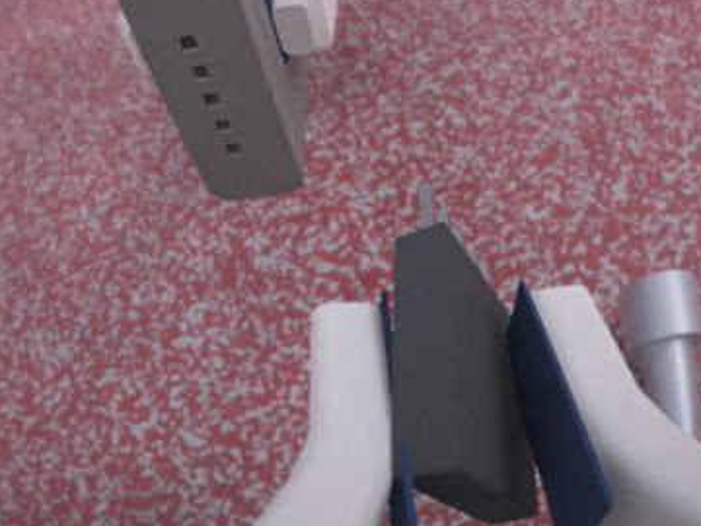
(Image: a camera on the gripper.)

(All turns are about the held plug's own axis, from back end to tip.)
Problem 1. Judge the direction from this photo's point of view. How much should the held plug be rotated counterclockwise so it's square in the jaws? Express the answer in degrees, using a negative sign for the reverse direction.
-31
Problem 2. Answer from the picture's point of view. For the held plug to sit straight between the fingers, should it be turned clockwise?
yes
